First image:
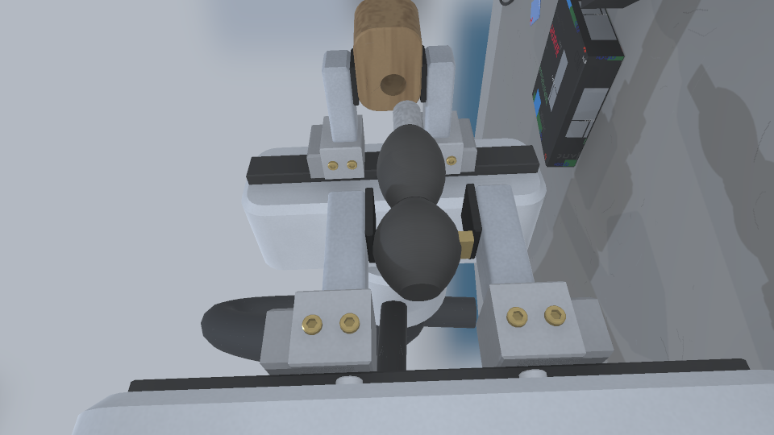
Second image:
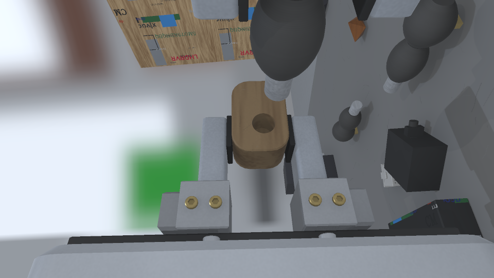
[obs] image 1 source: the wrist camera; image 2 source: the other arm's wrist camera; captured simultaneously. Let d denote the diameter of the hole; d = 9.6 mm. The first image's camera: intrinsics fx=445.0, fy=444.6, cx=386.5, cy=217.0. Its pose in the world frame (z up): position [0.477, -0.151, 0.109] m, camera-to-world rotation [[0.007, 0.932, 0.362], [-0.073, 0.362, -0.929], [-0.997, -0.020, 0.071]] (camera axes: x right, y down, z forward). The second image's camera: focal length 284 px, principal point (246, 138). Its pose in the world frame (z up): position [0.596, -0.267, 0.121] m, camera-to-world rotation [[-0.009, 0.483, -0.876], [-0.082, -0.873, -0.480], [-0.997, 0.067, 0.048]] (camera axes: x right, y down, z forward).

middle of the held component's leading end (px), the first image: (406, 110)
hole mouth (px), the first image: (393, 85)
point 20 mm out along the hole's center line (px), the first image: (395, 123)
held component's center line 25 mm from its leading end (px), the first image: (410, 166)
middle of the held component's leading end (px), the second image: (276, 91)
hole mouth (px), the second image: (263, 123)
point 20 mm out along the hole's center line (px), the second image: (267, 93)
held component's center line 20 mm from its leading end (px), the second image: (283, 50)
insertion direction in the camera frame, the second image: [-0.01, 0.46, 0.89]
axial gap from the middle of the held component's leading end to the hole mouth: 17.4 mm
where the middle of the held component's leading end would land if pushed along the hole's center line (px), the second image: (272, 116)
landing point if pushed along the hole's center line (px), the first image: (404, 77)

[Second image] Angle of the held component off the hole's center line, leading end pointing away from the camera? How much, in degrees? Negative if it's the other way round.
0.0

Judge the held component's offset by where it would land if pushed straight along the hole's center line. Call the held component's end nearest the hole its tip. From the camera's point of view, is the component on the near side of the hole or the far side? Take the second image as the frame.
The far side.

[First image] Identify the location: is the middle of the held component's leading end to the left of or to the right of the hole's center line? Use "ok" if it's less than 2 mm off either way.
right
